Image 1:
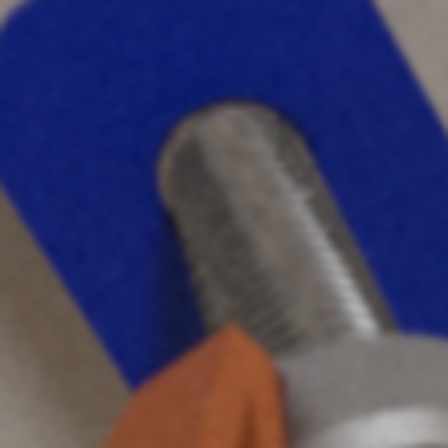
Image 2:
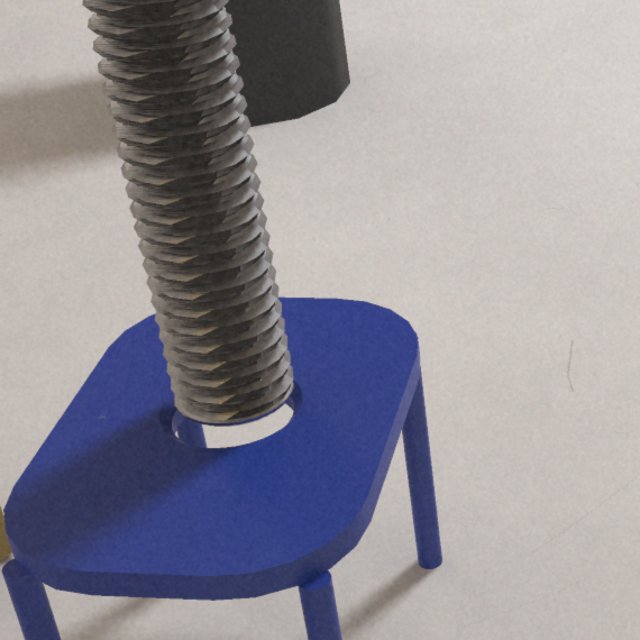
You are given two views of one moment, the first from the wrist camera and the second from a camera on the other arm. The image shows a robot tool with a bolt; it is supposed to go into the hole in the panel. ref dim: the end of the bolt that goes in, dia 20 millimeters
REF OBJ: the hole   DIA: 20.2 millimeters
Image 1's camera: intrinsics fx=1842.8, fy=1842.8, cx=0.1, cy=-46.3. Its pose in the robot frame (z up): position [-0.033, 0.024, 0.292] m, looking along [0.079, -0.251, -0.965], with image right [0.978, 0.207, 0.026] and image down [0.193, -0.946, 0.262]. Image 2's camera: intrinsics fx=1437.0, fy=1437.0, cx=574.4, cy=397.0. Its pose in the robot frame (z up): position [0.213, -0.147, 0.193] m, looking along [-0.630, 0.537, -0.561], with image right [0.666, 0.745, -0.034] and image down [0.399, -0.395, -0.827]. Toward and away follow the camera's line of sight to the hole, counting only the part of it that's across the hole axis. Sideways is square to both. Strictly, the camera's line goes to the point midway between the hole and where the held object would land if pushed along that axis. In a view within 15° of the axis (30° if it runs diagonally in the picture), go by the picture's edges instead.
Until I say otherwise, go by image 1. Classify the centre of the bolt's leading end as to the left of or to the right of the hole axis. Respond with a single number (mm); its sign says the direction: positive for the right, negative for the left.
0.5
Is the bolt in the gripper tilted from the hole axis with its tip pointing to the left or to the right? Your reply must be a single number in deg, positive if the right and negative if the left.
0
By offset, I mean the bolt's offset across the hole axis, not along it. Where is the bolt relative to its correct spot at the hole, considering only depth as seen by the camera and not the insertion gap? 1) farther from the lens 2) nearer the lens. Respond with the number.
2
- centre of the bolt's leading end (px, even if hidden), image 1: [236, 173]
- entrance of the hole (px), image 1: [234, 178]
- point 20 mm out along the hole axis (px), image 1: [257, 238]
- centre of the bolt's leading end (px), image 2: [236, 395]
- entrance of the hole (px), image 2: [231, 406]
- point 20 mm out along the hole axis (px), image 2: [210, 302]
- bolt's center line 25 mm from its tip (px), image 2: [209, 263]
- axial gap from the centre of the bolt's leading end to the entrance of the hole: 1.5 mm
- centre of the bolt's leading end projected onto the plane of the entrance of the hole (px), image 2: [237, 402]
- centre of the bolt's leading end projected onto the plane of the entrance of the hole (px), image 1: [234, 169]
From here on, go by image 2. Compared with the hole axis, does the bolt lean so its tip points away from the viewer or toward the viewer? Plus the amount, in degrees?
0°
